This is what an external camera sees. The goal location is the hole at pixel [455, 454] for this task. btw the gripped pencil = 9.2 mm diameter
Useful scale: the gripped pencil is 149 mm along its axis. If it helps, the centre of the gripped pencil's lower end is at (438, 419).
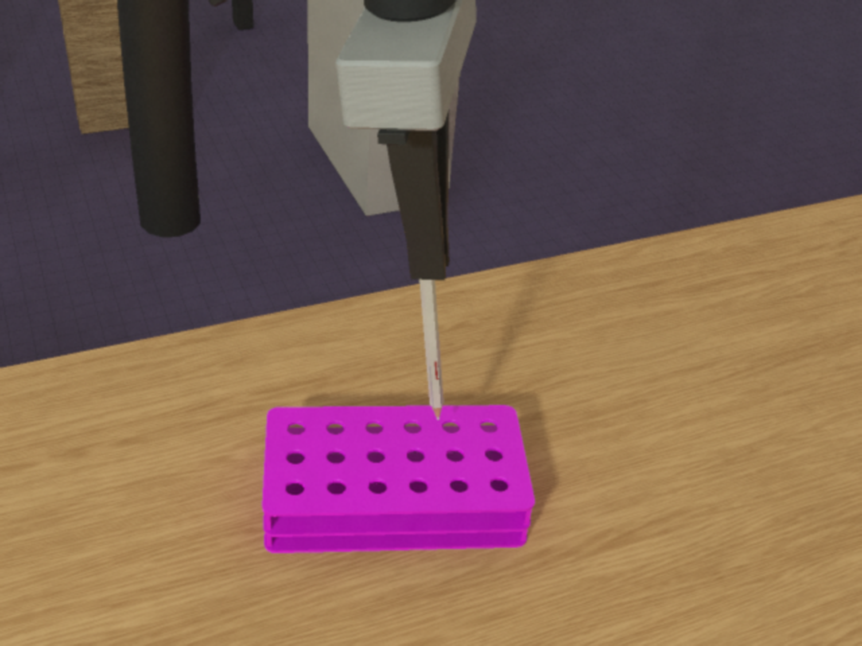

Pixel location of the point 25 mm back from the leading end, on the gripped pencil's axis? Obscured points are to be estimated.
(435, 392)
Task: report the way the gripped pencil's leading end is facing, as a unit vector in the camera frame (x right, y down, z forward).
[0.06, 0.78, 0.62]
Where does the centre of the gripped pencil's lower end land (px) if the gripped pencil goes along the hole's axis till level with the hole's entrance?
(435, 441)
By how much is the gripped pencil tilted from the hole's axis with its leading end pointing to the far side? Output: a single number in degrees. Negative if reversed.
0
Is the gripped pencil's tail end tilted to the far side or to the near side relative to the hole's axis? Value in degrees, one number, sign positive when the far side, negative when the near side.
0
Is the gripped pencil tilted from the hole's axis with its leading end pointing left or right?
Right
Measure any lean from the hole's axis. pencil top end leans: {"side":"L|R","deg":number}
{"side":"L","deg":8}
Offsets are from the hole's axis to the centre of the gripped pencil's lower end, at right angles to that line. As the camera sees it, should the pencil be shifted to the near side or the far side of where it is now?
the near side
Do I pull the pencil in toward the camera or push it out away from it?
Pull it in toward the camera, 10 mm.
